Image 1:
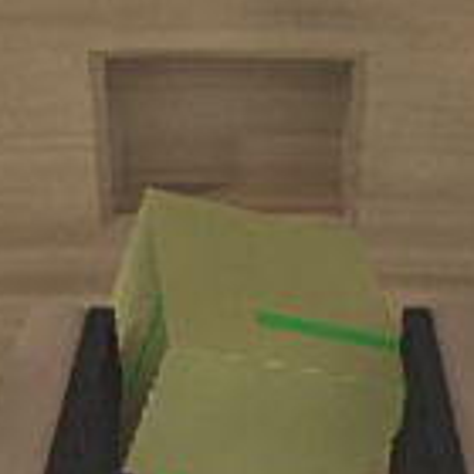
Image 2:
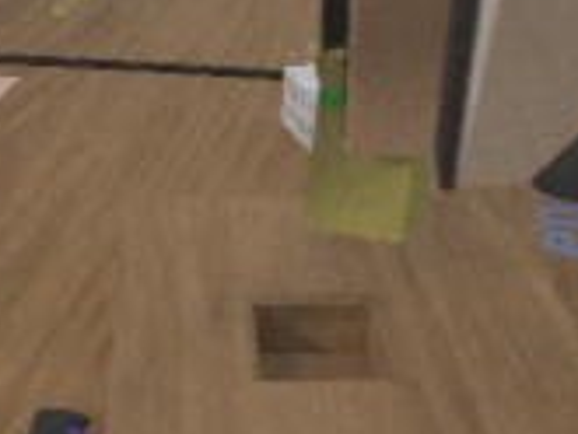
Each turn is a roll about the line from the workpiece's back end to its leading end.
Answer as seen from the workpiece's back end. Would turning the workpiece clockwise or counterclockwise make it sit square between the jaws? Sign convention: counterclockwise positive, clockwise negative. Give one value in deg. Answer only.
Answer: 21
